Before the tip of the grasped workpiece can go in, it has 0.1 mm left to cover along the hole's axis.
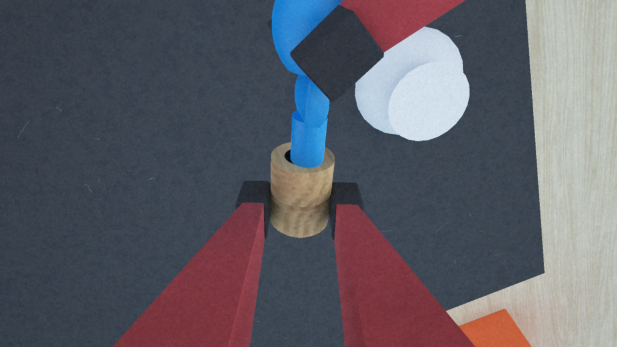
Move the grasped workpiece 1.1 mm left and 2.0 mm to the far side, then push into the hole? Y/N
Yes. It's already straight, so go ahead.
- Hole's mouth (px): x=303, y=156
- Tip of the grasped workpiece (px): x=306, y=159
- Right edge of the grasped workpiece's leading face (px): x=322, y=160
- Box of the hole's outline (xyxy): [284, 147, 321, 165]
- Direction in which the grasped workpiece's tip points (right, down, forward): [-0.06, 0.84, 0.54]
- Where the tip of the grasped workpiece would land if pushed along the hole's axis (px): x=306, y=160
